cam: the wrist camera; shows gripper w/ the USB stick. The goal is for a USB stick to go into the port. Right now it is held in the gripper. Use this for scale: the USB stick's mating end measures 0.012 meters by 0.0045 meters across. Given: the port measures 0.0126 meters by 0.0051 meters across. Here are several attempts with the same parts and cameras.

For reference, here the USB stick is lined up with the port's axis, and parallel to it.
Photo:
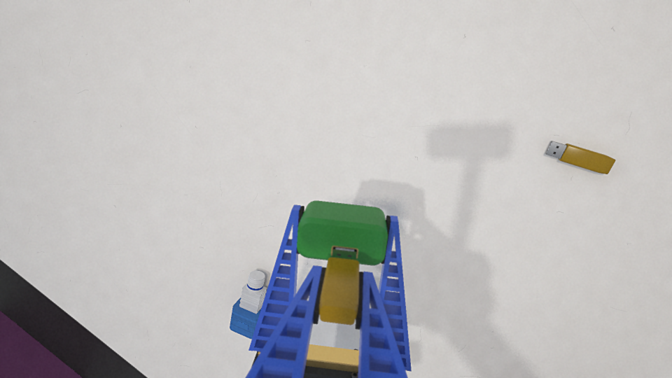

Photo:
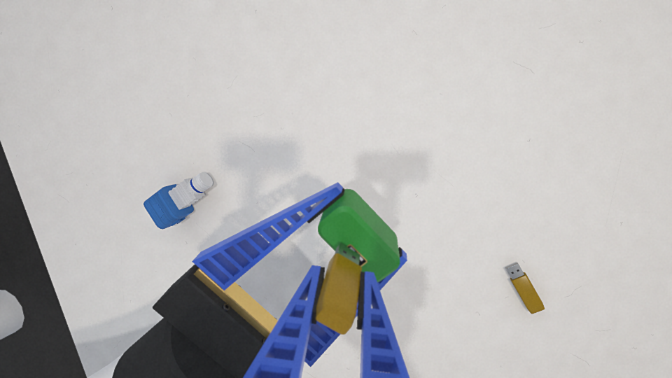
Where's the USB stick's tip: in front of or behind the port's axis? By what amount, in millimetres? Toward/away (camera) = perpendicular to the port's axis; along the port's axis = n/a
4.1 mm in front
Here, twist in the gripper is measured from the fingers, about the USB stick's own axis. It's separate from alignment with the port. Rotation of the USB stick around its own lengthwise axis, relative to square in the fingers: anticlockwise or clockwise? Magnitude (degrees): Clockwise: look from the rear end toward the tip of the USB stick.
25.7 deg clockwise
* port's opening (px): (354, 256)
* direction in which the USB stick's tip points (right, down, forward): [0.14, -0.39, 0.91]

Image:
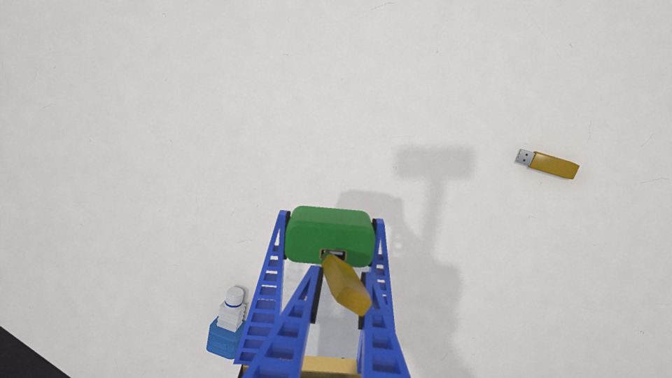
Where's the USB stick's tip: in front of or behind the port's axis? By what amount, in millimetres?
1.5 mm behind
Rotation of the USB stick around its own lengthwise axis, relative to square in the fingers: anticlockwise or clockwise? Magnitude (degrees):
29.1 deg clockwise
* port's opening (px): (333, 255)
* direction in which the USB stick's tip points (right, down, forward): [-0.17, -0.14, 0.98]

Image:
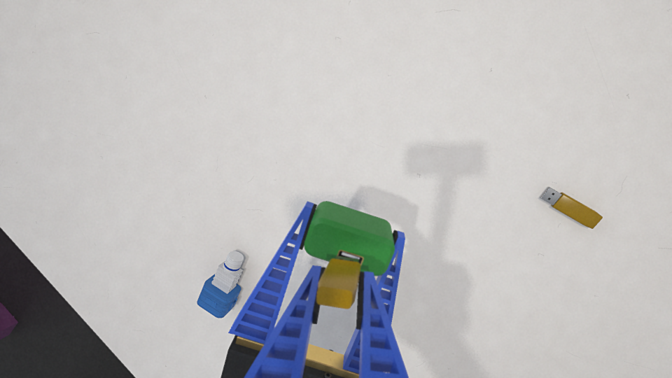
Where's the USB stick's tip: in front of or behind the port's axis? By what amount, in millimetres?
0.5 mm in front
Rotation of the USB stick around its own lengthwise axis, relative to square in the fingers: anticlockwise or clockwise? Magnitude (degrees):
0.5 deg clockwise
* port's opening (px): (350, 258)
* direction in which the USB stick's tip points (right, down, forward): [0.12, -0.08, 0.99]

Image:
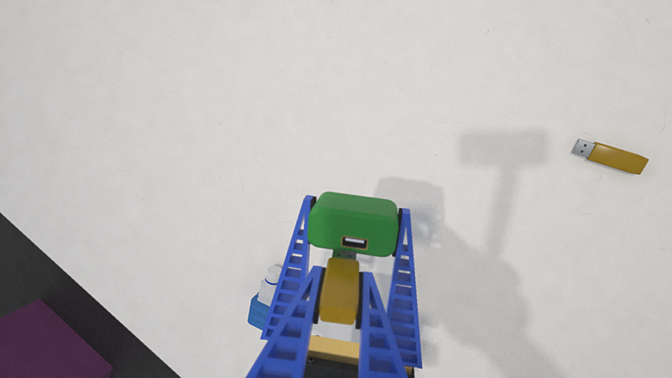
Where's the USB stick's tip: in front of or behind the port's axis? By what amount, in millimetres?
5.9 mm behind
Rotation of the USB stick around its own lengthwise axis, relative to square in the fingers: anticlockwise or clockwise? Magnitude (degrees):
0.0 deg
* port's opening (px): (354, 242)
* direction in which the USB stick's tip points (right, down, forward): [0.07, -0.30, 0.95]

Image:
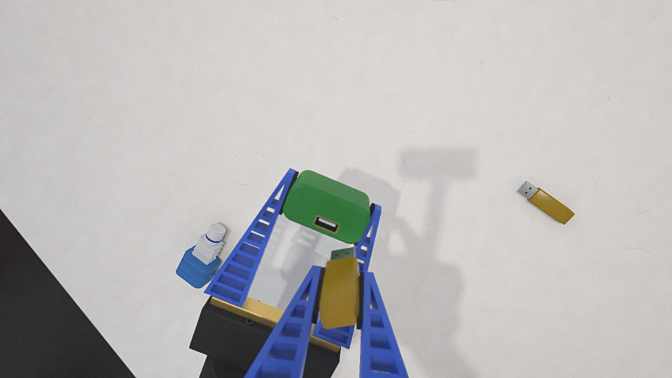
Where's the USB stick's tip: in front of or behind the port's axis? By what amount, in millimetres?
6.7 mm behind
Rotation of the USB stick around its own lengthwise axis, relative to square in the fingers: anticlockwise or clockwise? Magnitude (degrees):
18.2 deg anticlockwise
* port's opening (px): (326, 224)
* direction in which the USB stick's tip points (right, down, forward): [0.06, -0.35, 0.93]

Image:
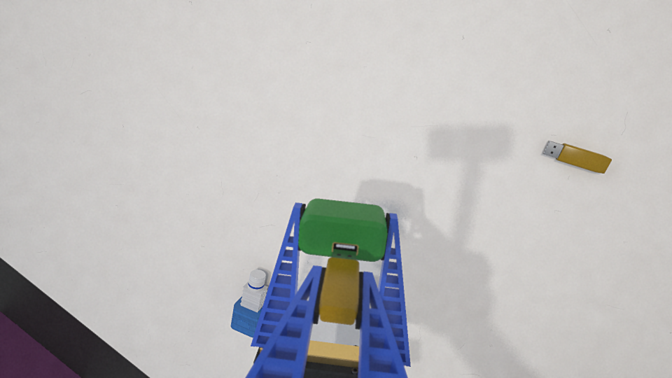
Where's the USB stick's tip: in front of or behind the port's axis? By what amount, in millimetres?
0.1 mm in front
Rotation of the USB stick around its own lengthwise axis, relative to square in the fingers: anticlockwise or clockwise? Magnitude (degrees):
0.0 deg
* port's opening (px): (345, 248)
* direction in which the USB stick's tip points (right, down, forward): [0.07, -0.30, 0.95]

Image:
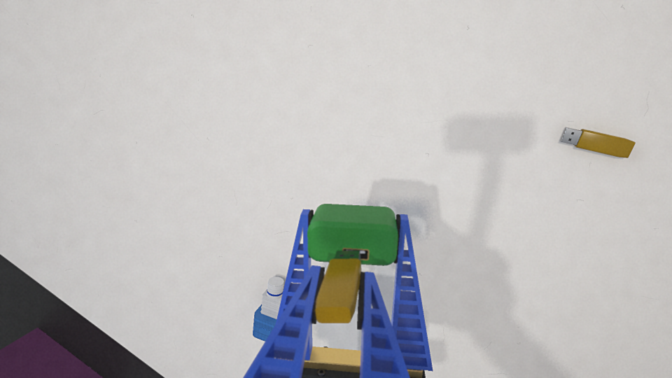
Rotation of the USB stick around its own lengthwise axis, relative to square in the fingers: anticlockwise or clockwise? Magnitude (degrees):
11.1 deg anticlockwise
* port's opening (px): (355, 254)
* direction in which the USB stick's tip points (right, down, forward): [0.15, -0.30, 0.94]
